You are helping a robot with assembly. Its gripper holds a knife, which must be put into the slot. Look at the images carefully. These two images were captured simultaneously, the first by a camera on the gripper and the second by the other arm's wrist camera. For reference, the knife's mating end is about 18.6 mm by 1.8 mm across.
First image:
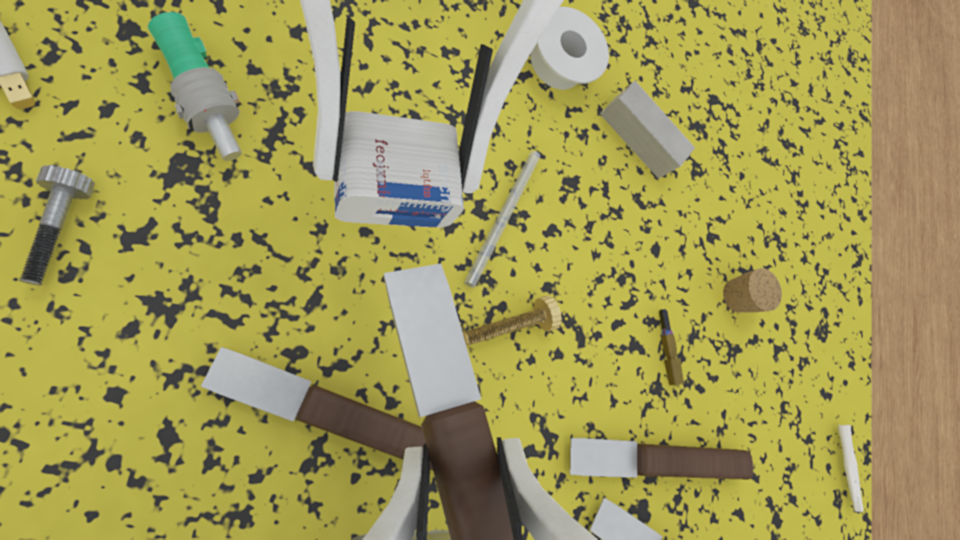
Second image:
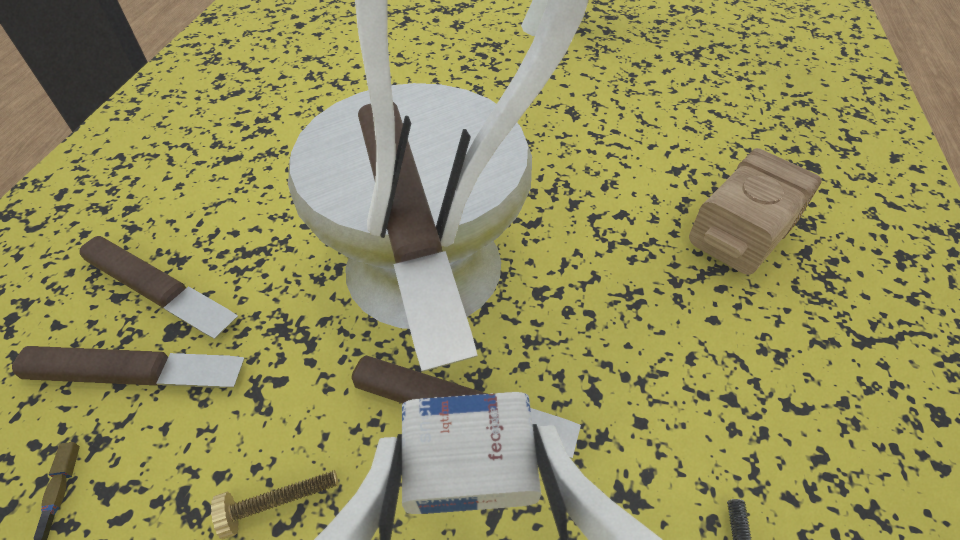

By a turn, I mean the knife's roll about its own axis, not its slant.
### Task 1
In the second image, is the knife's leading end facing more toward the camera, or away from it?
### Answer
Toward
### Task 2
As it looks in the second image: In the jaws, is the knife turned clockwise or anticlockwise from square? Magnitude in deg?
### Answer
22 degrees anticlockwise
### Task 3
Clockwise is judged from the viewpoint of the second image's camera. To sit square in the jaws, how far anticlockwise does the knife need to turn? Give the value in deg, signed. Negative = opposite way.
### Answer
-22
